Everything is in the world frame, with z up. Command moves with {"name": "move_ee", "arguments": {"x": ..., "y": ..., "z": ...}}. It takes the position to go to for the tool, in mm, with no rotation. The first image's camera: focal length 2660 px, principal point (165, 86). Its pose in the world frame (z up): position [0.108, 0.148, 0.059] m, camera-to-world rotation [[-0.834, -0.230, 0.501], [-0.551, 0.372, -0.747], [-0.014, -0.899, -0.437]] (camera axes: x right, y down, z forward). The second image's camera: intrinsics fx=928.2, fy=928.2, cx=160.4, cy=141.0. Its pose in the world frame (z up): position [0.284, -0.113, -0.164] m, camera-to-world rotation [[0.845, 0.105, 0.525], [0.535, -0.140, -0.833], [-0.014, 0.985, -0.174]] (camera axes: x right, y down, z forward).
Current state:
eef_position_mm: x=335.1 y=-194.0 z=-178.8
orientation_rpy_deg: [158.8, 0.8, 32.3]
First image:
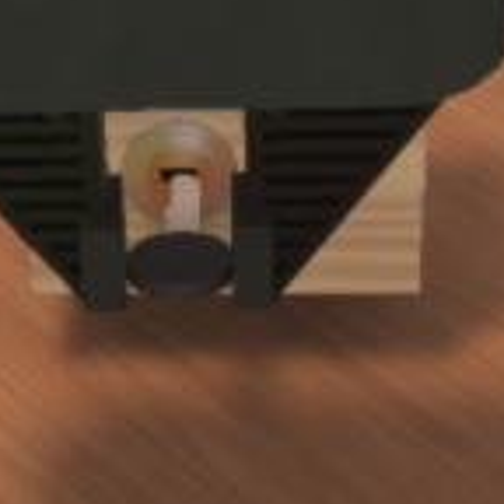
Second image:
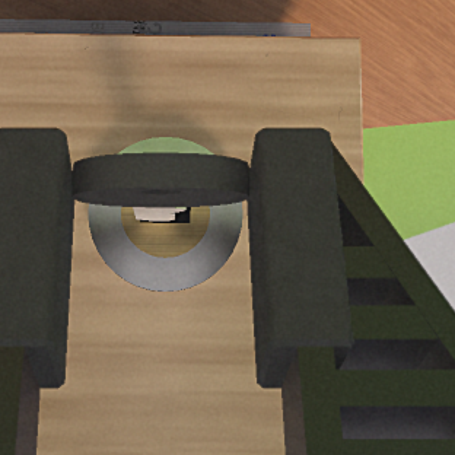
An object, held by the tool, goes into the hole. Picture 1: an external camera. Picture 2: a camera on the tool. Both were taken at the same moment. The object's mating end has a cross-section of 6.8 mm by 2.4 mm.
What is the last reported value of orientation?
[158.8, 0.8, 32.3]
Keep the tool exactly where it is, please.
{"name": "move_ee", "arguments": {"x": 335.1, "y": -194.0, "z": -178.8}}
